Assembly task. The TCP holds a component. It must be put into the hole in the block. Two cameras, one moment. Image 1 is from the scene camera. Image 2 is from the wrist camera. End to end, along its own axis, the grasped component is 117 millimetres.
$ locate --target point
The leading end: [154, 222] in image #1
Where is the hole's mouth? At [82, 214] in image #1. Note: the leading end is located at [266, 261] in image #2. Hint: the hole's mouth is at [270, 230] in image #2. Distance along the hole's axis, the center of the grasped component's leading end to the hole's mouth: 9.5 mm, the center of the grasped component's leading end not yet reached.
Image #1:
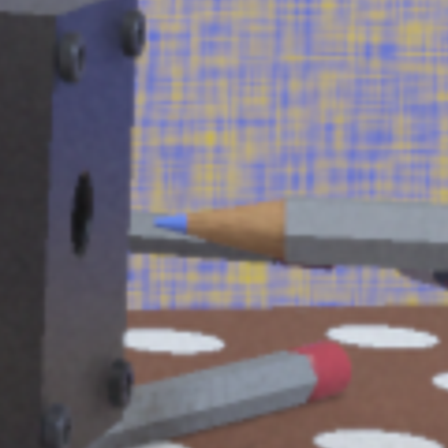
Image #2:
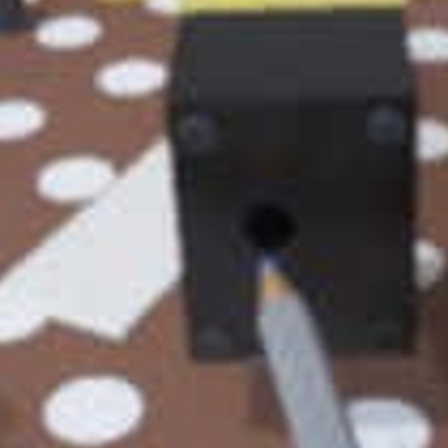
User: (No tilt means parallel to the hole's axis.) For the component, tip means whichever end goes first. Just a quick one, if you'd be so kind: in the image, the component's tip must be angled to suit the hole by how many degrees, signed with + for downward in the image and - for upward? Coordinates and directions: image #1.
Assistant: -2°
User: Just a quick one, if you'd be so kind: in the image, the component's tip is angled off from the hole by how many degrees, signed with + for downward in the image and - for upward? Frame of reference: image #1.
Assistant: +2°
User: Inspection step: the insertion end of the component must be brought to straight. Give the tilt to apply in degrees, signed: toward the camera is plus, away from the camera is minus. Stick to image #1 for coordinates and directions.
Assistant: -11°
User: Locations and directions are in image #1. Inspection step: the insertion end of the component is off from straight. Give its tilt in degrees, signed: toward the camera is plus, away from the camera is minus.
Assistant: 11°
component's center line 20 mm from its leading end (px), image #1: [317, 230]
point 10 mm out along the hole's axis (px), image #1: [160, 222]
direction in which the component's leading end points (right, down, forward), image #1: [-0.99, -0.02, 0.12]
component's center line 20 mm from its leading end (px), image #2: [289, 330]
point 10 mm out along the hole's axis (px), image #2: [270, 262]
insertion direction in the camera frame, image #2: [-0.07, -0.44, 0.90]
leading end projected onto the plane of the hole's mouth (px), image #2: [266, 230]
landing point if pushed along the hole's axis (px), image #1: [80, 216]
